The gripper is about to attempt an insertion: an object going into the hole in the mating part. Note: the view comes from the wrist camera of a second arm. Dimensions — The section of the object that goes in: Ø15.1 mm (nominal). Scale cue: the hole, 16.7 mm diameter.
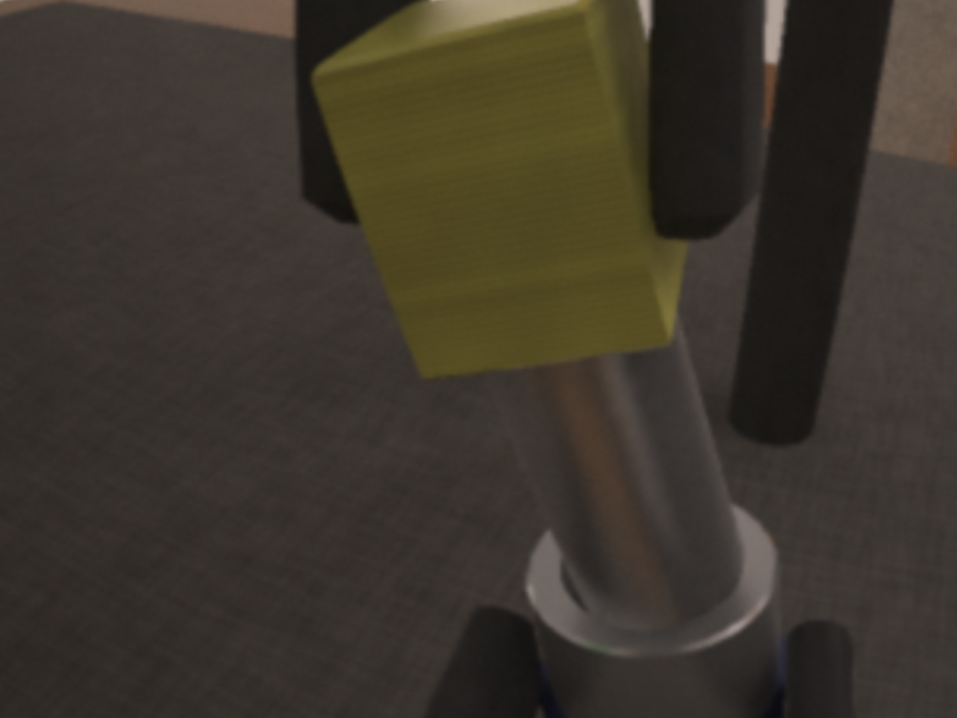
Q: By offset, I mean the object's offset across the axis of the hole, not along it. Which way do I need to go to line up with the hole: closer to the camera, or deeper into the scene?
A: Deeper into the scene.

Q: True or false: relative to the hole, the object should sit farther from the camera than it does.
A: True

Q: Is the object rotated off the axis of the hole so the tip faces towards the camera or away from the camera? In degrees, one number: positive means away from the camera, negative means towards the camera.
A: +1

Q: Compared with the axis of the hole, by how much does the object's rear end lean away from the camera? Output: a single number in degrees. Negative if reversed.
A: -1

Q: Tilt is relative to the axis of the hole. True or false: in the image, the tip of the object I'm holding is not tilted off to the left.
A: True

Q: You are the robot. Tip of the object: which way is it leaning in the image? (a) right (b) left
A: a

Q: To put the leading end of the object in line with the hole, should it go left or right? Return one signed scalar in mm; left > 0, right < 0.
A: +1

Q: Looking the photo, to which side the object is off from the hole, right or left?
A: Right

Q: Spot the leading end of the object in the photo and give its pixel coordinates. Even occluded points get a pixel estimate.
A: (660, 566)

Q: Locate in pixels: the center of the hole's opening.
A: (651, 562)

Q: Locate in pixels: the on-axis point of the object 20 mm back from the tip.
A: (594, 382)

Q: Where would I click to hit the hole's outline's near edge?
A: (658, 626)

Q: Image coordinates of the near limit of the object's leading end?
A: (668, 627)

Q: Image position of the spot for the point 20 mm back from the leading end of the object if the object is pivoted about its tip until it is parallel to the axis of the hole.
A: (640, 371)

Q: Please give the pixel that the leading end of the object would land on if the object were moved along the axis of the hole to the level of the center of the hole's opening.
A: (661, 578)
